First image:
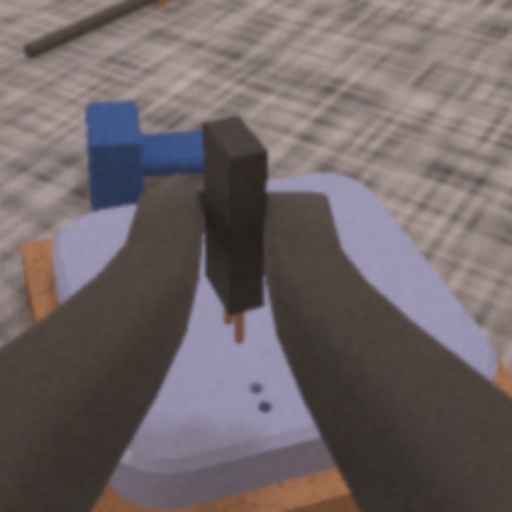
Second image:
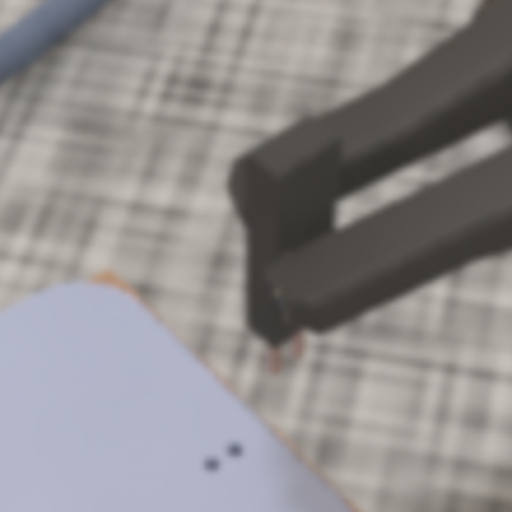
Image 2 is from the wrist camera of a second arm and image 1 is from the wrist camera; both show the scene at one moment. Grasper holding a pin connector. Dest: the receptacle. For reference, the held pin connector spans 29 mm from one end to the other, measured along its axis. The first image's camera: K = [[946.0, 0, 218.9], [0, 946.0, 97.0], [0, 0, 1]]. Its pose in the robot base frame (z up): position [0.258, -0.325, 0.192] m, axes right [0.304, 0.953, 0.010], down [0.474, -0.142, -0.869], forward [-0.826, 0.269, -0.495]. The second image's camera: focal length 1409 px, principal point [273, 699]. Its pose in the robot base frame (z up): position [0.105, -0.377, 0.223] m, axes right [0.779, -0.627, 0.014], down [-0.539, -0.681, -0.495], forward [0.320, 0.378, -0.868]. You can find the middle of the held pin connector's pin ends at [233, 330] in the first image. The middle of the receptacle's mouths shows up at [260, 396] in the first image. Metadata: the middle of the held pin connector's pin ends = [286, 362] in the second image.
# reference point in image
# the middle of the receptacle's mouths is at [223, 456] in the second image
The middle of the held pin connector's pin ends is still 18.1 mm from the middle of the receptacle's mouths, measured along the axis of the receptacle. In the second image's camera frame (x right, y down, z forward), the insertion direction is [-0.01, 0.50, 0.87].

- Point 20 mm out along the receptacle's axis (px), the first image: [265, 286]
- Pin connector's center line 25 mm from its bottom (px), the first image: [234, 162]
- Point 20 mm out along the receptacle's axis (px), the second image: [220, 337]
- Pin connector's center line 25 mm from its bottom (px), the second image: [292, 175]
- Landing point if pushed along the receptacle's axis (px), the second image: [282, 468]
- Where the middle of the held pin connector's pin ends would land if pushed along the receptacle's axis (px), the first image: [231, 431]
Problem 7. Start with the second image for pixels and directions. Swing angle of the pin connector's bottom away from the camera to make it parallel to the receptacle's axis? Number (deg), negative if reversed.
-1
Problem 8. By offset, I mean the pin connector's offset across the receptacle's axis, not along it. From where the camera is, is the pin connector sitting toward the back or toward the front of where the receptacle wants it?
front
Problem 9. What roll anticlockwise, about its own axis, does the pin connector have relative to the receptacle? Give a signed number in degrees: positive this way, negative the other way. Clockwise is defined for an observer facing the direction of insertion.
4
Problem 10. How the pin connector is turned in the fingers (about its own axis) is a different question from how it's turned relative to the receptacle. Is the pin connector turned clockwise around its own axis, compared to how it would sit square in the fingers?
No
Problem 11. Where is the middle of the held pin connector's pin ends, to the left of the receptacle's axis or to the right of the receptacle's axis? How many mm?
Right, 7 mm
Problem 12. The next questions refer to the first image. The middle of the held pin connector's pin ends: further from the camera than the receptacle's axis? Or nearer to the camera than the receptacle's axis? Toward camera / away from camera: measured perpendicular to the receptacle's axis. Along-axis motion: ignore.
Nearer
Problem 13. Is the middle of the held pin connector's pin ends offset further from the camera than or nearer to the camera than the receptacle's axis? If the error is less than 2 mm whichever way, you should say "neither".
Nearer
